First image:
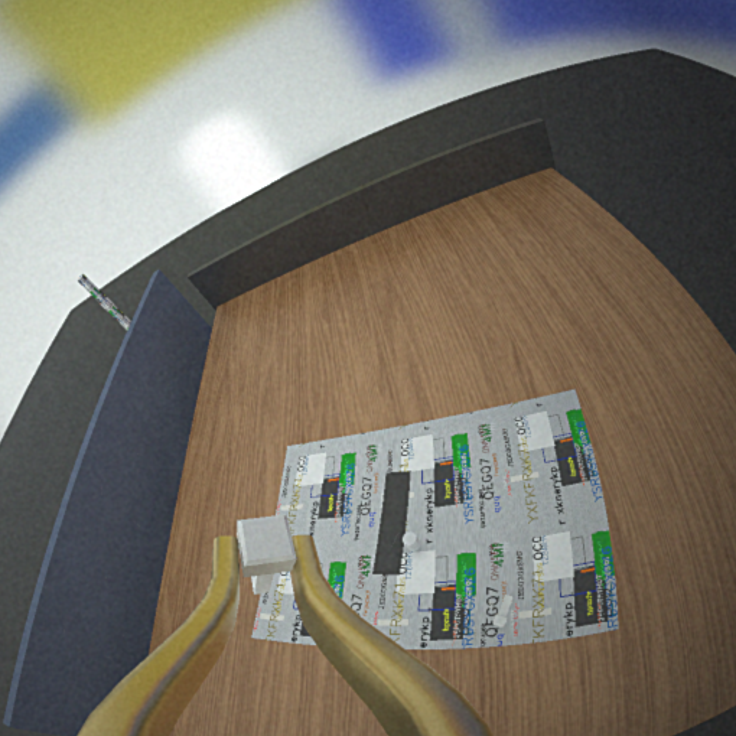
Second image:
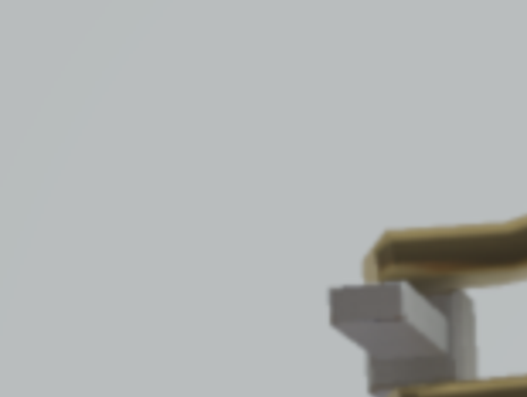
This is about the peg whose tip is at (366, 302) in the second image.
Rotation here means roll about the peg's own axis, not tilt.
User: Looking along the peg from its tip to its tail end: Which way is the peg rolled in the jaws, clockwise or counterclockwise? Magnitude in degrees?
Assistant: 7° clockwise

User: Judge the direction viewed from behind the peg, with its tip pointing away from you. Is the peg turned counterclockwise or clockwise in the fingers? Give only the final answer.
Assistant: Counterclockwise

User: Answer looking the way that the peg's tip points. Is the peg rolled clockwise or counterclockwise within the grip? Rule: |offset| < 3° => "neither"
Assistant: Counterclockwise

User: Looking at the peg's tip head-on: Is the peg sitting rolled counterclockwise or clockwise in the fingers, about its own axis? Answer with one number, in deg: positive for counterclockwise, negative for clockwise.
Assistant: -7
